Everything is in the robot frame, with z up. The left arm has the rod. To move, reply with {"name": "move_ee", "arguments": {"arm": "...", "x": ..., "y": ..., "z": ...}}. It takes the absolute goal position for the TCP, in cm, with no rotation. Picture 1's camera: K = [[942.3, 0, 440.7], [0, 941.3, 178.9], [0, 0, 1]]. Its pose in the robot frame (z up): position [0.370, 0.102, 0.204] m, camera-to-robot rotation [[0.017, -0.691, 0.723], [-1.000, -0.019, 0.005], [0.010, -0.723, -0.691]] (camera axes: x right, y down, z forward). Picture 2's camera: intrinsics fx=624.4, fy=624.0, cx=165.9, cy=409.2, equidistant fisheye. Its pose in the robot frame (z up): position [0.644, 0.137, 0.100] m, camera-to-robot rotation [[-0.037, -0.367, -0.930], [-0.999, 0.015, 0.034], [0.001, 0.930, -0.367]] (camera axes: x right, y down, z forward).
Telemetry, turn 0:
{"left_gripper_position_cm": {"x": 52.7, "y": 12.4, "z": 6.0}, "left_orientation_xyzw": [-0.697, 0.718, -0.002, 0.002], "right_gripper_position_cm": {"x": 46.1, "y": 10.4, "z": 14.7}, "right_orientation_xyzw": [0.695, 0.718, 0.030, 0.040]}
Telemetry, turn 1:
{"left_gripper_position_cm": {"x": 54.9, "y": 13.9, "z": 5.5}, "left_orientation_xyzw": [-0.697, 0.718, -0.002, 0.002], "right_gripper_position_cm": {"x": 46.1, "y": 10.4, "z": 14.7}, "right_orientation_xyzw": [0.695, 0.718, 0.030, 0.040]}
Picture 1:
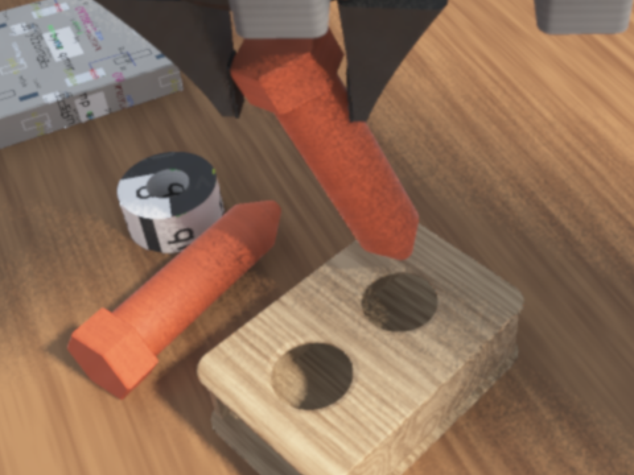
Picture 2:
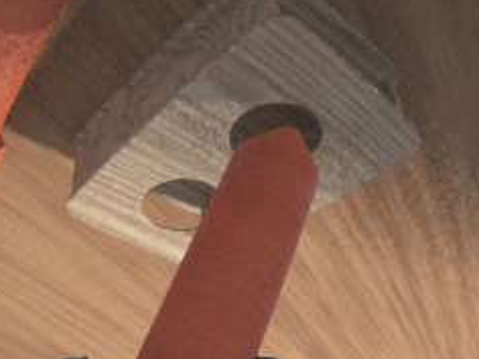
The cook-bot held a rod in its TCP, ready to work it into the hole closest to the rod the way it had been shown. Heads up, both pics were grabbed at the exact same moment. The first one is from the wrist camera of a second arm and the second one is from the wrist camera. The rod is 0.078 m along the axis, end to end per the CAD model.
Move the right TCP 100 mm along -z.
{"name": "move_ee", "arguments": {"arm": "right", "x": 46.1, "y": 10.4, "z": 4.7}}
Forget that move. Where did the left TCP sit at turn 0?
{"x": 52.7, "y": 12.4, "z": 6.0}
